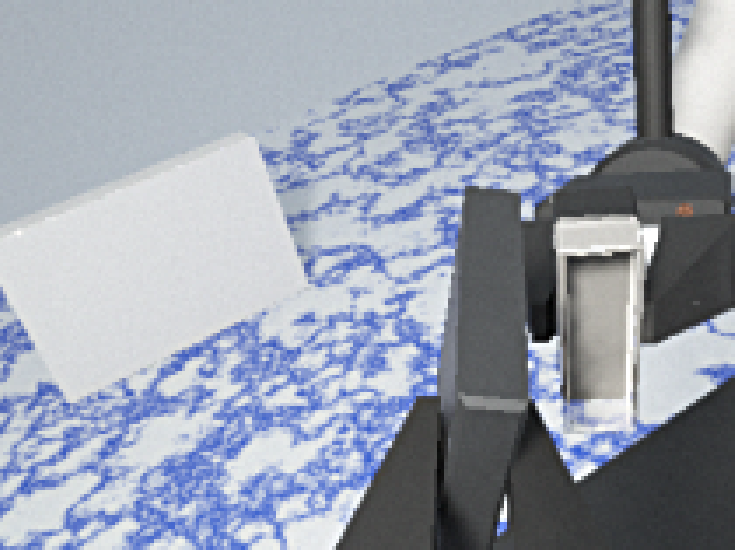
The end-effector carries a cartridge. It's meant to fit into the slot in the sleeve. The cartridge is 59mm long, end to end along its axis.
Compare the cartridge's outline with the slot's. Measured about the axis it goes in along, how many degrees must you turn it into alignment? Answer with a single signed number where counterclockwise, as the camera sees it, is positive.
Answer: +13 degrees
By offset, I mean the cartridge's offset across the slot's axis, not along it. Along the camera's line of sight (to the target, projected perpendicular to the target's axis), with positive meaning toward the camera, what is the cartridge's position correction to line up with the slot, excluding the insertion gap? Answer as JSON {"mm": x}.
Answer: {"mm": -22.5}
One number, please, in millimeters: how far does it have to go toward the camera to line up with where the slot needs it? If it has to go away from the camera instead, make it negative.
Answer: -22.5 mm
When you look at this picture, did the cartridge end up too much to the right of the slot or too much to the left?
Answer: left
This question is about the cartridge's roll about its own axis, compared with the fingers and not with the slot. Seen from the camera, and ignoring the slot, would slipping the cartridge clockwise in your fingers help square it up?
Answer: No
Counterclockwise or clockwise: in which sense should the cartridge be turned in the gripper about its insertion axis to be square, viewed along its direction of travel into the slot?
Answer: Counterclockwise
